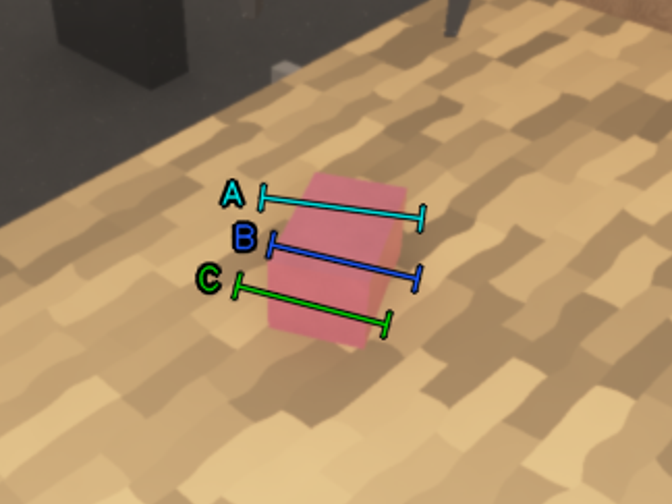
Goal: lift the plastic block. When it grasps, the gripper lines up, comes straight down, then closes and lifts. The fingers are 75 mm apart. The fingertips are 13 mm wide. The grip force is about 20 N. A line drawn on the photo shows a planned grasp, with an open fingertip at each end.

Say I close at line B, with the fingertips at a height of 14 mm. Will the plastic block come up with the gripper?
Yes.
